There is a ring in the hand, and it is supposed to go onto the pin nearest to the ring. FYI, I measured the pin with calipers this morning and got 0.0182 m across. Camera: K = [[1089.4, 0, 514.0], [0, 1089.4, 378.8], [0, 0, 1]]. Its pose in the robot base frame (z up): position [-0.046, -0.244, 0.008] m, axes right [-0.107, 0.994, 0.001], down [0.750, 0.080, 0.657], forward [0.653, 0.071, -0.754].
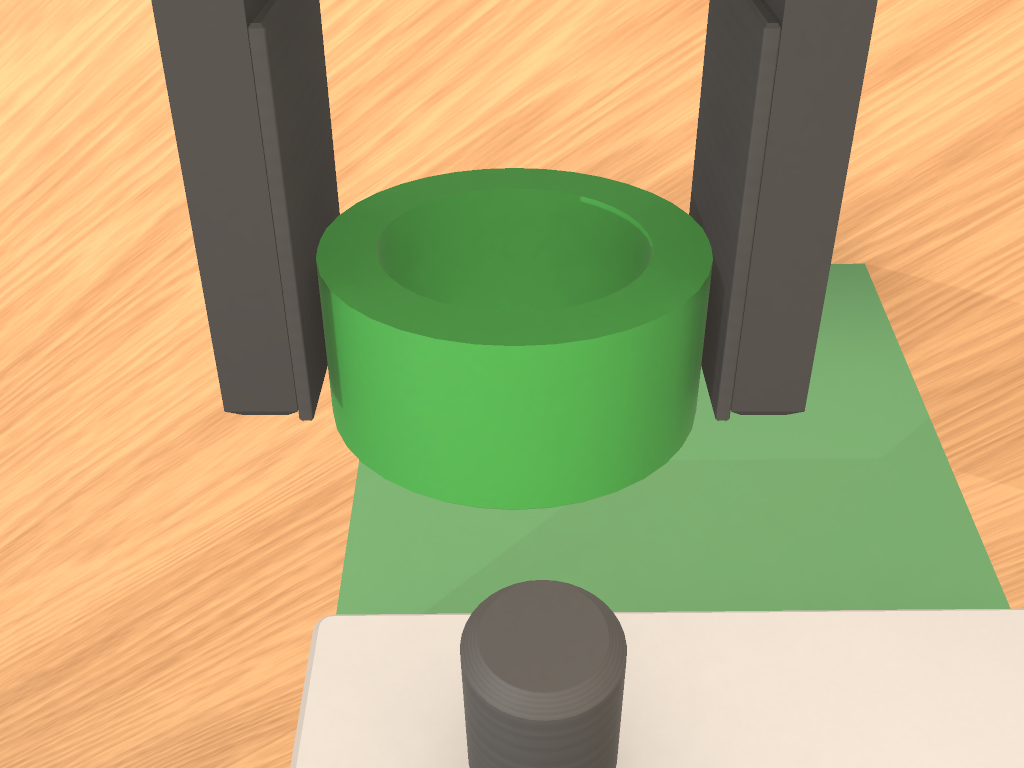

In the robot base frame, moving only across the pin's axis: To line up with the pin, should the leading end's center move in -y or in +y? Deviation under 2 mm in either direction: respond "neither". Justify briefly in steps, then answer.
Move right ≈ 2.6 mm, along [-0.12, 0.99, 0.01]
Move away from the camera ≈ 2.5 mm, along [0.00, 0.01, -1.00]
y: 2.6 × 0.99 + 2.5 × 0.01 = 2.6 mm
Answer: +y
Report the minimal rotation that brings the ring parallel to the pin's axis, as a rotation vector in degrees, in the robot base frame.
[-1, 8, 1]
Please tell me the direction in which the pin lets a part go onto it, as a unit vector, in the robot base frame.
[0.99, 0.12, 0.00]
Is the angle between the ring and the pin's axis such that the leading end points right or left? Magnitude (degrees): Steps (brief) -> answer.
Leading end at (514, 395)
10 mm back along its center line: (514, 290)
If it were straight, that would be at (512, 299)
The difference has a component of 1.5 px right
At about 12.81 px/mm, that's 1.5 / 12.81 = 0.1 mm
Its tail end leans asin(0.1 / 10) = 1° that way, so its leading end points left
Answer: left, 1 deg
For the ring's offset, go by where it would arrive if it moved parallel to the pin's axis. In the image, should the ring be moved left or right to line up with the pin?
Right
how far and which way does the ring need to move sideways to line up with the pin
2.6 mm right
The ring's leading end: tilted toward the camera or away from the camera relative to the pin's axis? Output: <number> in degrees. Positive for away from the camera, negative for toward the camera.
-8
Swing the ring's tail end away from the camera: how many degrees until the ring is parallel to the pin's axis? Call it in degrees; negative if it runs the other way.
-8
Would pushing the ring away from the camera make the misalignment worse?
No
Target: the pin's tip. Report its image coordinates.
(543, 635)
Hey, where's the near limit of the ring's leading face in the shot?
(512, 512)
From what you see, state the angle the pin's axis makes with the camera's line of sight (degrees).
36 deg
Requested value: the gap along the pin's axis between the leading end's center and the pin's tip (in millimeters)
36.8 mm
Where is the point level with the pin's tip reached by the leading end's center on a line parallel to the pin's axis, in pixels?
(518, 654)
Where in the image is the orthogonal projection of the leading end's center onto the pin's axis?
(545, 376)
